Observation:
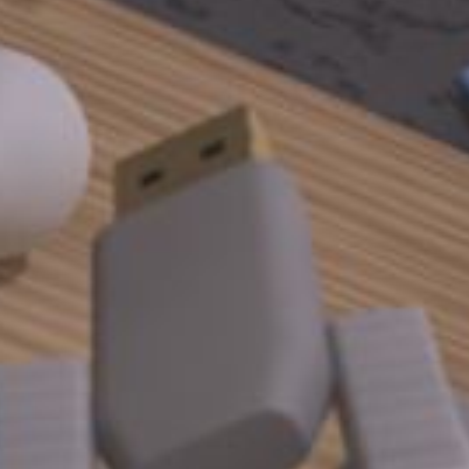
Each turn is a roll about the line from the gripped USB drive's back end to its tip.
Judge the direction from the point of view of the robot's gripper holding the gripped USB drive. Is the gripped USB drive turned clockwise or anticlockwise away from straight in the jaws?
anticlockwise
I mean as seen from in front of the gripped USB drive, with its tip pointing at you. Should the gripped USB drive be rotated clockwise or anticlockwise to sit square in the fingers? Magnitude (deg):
19° anticlockwise
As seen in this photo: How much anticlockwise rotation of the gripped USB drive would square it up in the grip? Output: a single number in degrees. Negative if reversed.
-19
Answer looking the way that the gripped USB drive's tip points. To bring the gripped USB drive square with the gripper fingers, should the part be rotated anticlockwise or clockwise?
clockwise
